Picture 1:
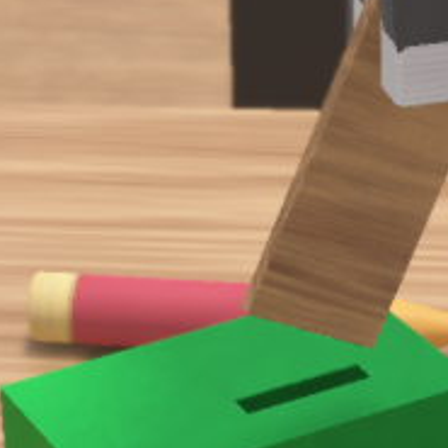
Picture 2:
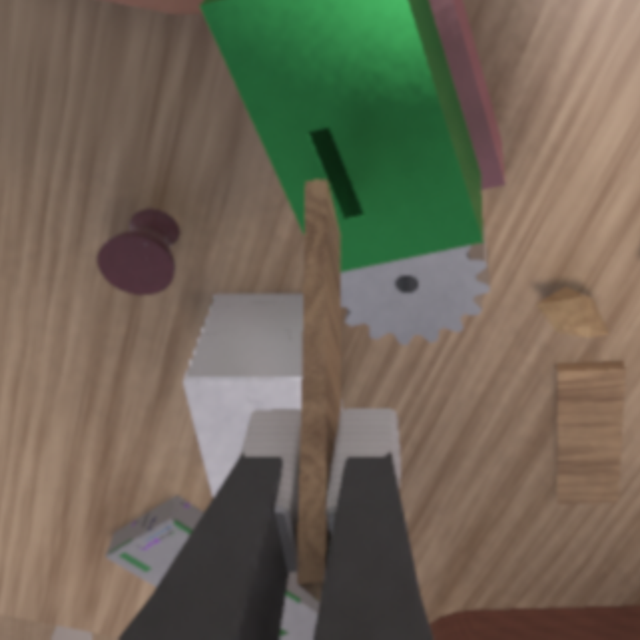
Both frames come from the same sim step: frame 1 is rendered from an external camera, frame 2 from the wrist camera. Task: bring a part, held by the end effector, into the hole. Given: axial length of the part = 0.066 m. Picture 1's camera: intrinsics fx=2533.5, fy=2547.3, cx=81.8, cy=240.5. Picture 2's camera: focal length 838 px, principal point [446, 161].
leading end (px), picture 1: [307, 327]
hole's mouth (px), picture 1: [303, 388]
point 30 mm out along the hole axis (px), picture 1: [301, 216]
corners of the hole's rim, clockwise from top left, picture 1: [235, 400], [357, 363], [371, 376], [248, 413]
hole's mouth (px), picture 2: [336, 175]
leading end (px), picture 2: [323, 209]
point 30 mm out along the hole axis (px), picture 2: [315, 269]
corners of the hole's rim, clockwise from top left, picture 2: [307, 133], [328, 128], [364, 215], [344, 220]
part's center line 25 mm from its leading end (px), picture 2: [323, 332]
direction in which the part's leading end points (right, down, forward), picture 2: [-0.07, -0.83, 0.55]
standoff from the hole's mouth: 11.4 mm
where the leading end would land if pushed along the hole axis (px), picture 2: [331, 177]
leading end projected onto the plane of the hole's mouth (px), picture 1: [308, 391]
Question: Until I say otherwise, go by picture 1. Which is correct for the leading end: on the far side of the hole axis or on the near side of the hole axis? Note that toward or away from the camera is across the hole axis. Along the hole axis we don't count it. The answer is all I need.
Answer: near side
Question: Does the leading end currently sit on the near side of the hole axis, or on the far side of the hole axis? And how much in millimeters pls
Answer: near side, 1.0 mm
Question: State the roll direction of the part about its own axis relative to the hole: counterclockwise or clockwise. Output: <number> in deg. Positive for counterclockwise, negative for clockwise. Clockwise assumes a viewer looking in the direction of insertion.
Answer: -14
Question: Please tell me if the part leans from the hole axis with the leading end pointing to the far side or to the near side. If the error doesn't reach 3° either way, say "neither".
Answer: near side
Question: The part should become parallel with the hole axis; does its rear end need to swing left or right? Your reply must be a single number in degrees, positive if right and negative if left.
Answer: -23
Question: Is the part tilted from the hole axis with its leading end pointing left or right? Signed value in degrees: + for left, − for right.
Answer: +23
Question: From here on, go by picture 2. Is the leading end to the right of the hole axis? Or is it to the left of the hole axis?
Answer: left
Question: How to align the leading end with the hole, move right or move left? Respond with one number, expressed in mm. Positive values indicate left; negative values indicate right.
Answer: -1.0
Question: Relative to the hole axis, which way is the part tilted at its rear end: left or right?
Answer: right
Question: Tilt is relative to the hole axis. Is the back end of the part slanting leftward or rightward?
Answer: It slants rightward.
